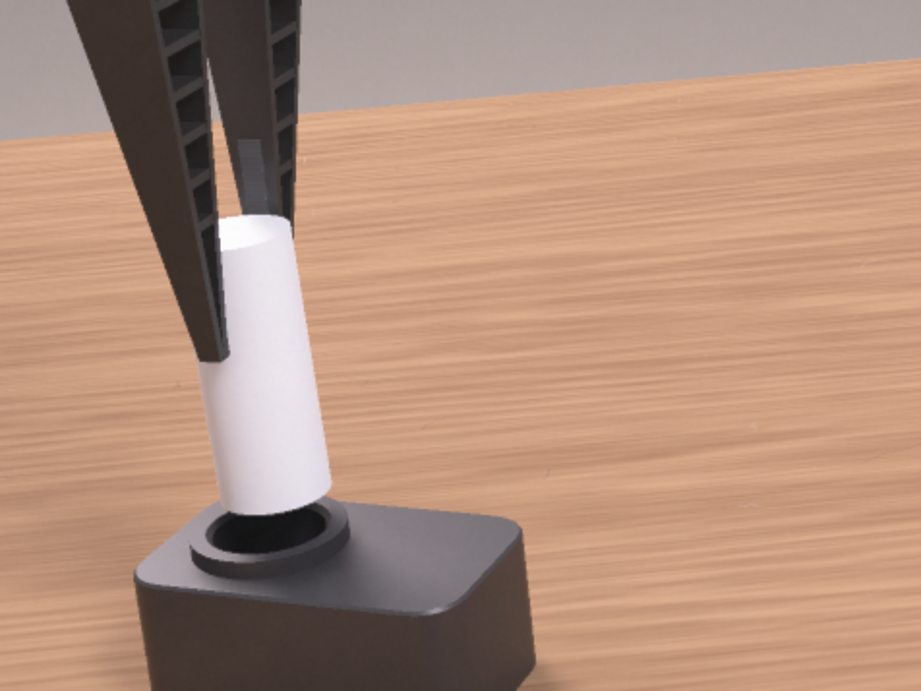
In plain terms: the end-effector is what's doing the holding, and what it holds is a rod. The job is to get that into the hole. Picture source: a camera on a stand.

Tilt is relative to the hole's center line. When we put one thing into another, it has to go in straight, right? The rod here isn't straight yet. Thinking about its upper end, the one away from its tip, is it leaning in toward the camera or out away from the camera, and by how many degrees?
Out away from the camera, 2.2 degrees.
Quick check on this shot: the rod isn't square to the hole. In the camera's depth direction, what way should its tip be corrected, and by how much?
Away from the camera, 2.2°
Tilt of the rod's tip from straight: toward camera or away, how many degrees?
Toward, 2.2°
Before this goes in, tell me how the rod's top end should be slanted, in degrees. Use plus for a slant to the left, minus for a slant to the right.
-1.5°
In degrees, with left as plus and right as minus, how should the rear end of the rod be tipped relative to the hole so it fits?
-1.5°
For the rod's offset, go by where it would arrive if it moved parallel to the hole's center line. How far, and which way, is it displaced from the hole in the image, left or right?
2 mm right
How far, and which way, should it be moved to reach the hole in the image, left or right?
2 mm left
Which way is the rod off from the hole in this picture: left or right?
right
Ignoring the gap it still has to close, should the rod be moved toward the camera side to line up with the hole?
Yes
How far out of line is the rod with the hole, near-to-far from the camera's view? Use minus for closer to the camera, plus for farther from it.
+5 mm
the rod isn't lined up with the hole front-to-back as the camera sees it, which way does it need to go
forward, toward the camera
